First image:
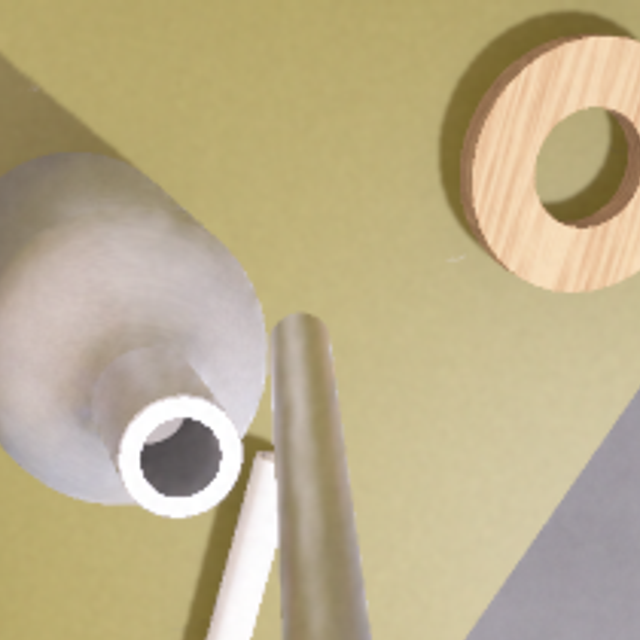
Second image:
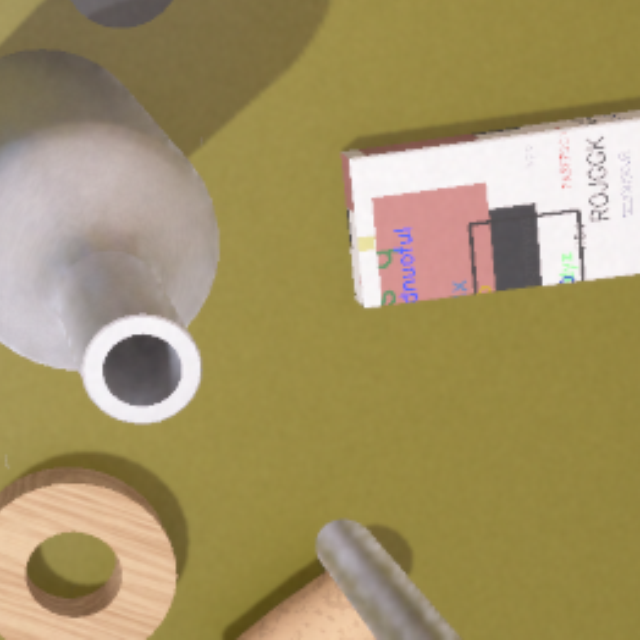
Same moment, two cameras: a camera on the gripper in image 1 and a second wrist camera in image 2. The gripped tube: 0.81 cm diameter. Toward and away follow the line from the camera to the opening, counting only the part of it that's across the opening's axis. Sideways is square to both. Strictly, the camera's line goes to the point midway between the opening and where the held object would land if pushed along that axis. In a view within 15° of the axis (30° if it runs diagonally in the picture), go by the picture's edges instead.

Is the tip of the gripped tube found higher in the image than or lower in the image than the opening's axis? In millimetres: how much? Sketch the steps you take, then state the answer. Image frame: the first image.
Leading end at (299, 342), opening at (180, 458)
Gap along the axis ≈ 29.9 mm
Pushed straight in, it lands at (250, 295)
Its miss has a component of 159.8 px toward the top of the picture
Scale that way ≈ 6.61 px/mm
Offset = 159.8 / 6.61 = 24.2 mm
Answer: 24.2 mm higher

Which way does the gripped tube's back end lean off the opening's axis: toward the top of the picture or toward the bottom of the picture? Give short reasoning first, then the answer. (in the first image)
Leading end at (299, 342)
50 mm back along its center line: (314, 503)
If it were straight, that would be at (415, 454)
The difference has a component of 48.1 px toward the bottom of the picture
At about 9.2 px/mm, that's 48.1 / 9.2 = 5.2 mm
Its back end leans asin(5.2 / 50) = 6° that way, so its leading end points toward the top of the picture
Answer: down

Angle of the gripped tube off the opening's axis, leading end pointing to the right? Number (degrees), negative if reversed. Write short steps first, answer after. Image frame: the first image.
Leading end at (299, 342)
50 mm back along its center line: (314, 503)
If it were straight, that would be at (415, 454)
The difference has a component of 94.7 px to the left
At about 9.24 px/mm, that's 94.7 / 9.24 = 10.2 mm
Its back end leans asin(10.2 / 50) = 12° that way, so its leading end points to the right
Answer: +12

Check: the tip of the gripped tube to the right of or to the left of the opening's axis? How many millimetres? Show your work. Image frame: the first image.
Leading end at (299, 342), opening at (180, 458)
Gap along the axis ≈ 29.9 mm
Pushed straight in, it lands at (250, 295)
Its miss has a component of 67.9 px to the right
Scale that way ≈ 6.56 px/mm
Offset = 67.9 / 6.56 = 10.4 mm
Answer: 10.4 mm right

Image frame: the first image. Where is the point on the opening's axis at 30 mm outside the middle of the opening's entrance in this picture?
(219, 522)

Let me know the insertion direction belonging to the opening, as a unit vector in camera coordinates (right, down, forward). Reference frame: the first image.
[-0.17, -0.44, 0.88]

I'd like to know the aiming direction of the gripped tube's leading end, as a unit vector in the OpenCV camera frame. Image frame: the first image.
[0.04, -0.54, 0.84]

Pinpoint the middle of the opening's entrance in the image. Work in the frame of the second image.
(142, 370)

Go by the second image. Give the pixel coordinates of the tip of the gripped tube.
(345, 547)

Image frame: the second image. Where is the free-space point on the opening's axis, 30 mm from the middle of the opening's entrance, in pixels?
(184, 460)

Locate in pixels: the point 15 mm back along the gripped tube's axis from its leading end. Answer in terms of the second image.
(376, 586)

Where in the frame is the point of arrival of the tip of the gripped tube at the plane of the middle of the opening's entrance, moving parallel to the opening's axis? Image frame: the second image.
(281, 446)

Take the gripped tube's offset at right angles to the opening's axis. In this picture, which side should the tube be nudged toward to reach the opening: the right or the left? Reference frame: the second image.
It should be nudged toward the left.

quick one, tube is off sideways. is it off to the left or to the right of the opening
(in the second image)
to the right
